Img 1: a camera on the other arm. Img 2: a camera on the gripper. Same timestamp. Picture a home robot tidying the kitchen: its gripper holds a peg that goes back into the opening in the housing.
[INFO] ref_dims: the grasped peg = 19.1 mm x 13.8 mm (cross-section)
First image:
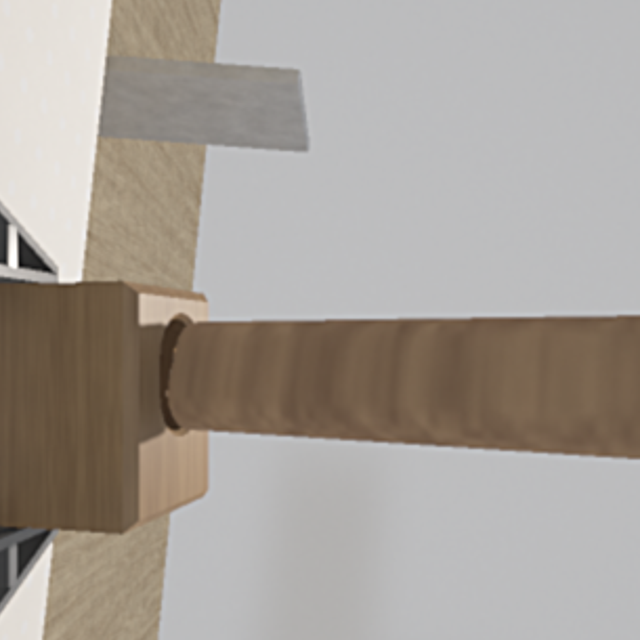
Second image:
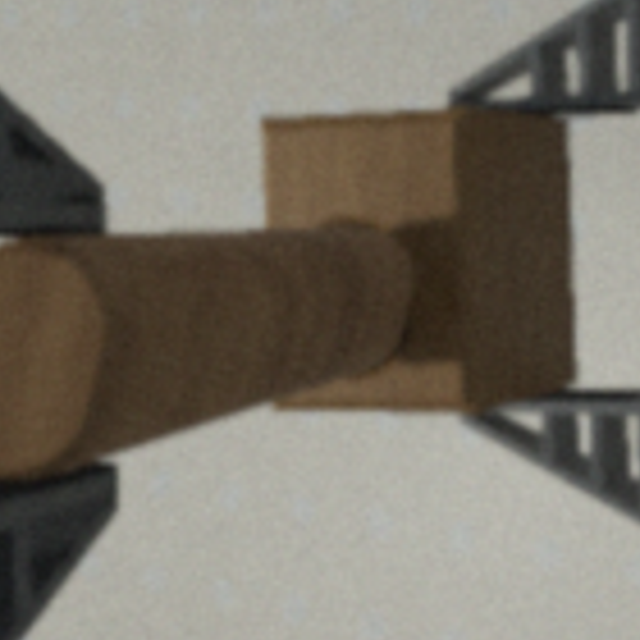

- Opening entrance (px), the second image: (352, 298)
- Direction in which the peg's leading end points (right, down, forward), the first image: [-0.89, 0.00, 0.46]
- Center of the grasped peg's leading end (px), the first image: (191, 375)

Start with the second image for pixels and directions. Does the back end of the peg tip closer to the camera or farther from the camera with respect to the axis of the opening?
Closer
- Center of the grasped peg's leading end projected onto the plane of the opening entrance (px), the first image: (175, 375)
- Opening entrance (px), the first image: (181, 374)

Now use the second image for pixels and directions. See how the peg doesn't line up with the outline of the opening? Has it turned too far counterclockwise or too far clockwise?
clockwise

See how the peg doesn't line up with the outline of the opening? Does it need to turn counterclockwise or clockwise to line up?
counterclockwise

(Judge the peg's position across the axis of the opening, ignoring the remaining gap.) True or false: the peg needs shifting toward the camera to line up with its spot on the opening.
False

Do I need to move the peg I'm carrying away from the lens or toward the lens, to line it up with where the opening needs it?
I need to move it away from the lens.

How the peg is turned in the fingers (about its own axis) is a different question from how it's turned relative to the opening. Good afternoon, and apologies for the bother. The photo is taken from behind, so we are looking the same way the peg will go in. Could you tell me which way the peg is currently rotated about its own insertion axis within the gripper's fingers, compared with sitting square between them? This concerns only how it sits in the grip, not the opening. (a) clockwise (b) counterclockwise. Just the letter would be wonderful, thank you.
a

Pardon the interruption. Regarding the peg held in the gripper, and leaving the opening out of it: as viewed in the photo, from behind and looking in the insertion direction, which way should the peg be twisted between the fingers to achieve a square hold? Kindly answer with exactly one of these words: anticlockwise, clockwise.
anticlockwise
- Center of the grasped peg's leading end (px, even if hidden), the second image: (359, 299)
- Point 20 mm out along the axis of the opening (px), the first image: (288, 375)
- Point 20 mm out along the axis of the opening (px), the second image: (272, 307)
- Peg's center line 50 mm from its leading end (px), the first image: (470, 382)
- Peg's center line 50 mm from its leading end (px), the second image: (217, 324)
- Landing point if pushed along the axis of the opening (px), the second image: (370, 297)

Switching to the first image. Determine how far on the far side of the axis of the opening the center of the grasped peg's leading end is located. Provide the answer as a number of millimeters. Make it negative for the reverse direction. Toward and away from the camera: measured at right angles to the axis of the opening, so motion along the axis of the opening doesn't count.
-2.6

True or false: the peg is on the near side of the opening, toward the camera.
True
